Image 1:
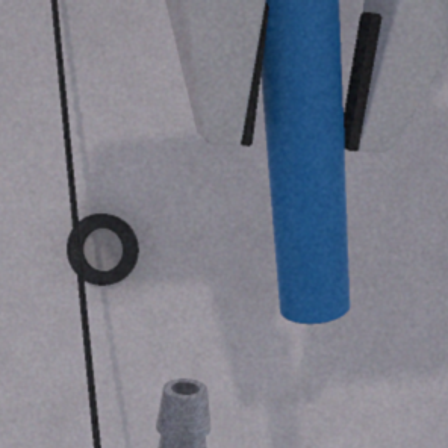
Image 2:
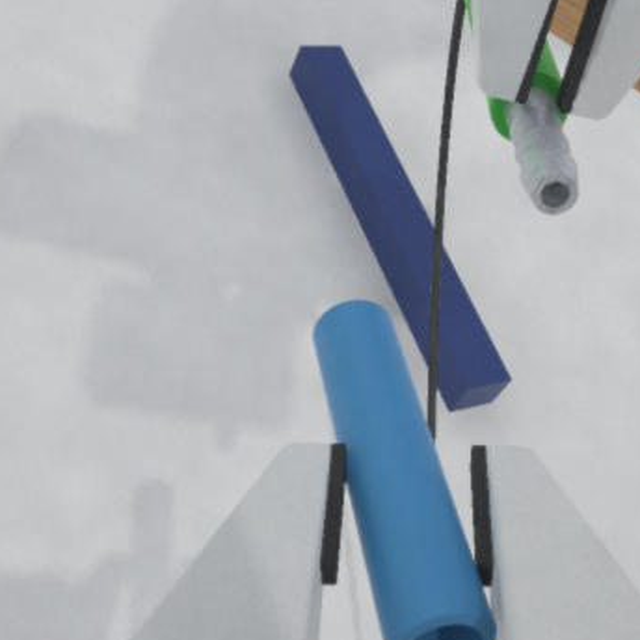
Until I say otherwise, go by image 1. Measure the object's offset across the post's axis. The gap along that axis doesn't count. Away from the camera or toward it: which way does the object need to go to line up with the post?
toward
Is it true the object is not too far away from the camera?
No
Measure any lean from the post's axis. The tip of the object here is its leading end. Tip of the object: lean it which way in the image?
Left
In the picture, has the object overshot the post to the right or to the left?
It has overshot to the right.
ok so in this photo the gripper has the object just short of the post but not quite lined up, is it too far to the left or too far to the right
too far to the right
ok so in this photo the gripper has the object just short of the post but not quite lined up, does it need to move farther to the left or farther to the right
farther to the left
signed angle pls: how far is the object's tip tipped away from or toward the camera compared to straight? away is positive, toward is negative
+3°
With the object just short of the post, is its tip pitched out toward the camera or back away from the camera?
Back away from the camera
